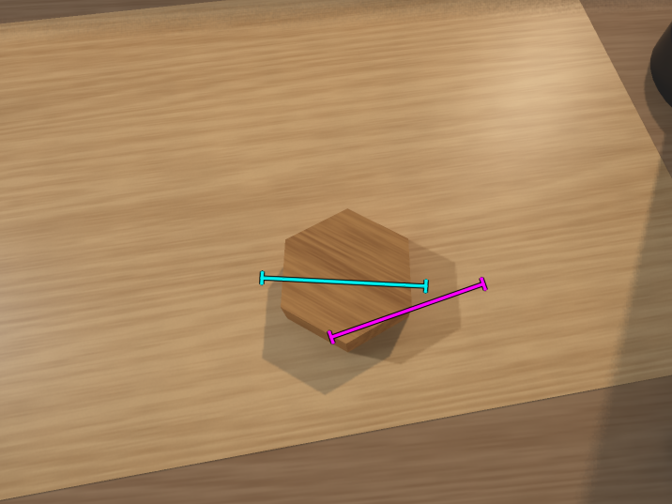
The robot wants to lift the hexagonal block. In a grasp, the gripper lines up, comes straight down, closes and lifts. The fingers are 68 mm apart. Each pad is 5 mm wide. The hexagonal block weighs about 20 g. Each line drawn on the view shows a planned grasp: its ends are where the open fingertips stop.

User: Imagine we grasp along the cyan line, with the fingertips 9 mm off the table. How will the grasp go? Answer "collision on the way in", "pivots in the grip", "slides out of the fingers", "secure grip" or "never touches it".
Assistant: secure grip
